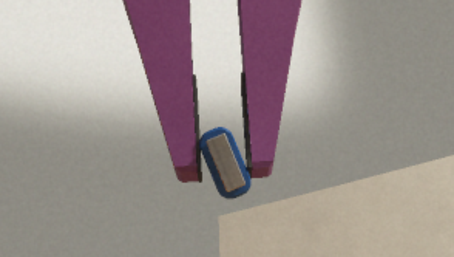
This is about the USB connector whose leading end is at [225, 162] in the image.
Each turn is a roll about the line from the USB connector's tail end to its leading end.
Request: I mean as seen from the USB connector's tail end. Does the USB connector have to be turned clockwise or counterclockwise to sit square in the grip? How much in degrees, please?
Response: Counterclockwise, 19 degrees

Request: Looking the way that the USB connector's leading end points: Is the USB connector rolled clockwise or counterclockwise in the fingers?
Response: Clockwise
